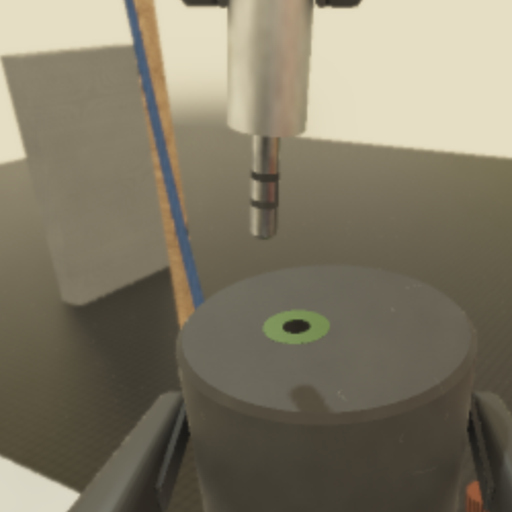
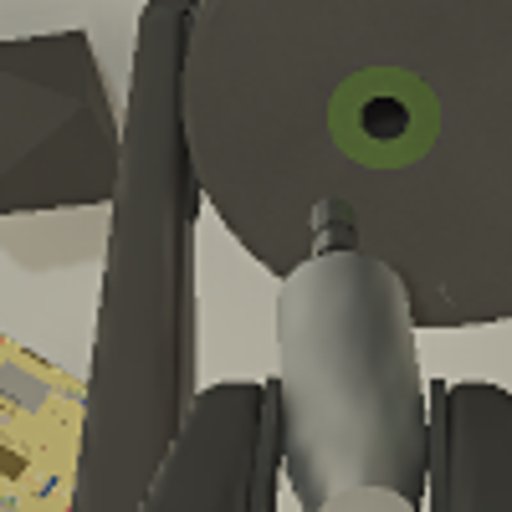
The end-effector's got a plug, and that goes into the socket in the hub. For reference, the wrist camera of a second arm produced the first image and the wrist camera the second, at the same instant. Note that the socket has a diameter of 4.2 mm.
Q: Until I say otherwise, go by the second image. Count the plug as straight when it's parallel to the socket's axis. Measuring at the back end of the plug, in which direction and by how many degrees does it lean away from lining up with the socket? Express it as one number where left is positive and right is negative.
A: -6.0°
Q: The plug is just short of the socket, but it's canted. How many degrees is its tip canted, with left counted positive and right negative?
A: +6.0°
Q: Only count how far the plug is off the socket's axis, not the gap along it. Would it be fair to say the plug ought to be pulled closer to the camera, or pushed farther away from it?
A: pulled
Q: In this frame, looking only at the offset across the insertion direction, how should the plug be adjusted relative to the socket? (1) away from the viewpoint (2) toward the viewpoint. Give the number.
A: 2
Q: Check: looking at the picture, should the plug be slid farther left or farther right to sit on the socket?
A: Farther right
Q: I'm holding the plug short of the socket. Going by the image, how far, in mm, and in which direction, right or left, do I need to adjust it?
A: 4 mm, right
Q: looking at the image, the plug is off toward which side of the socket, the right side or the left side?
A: the left side
